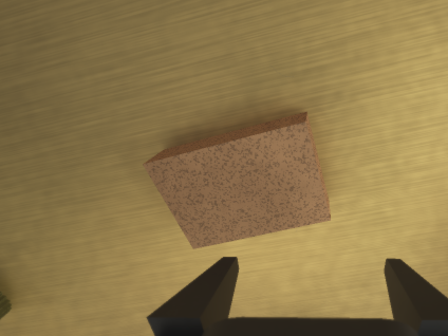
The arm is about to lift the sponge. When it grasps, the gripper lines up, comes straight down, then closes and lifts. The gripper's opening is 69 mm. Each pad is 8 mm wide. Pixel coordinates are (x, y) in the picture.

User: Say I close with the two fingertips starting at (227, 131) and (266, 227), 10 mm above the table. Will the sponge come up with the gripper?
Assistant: Yes
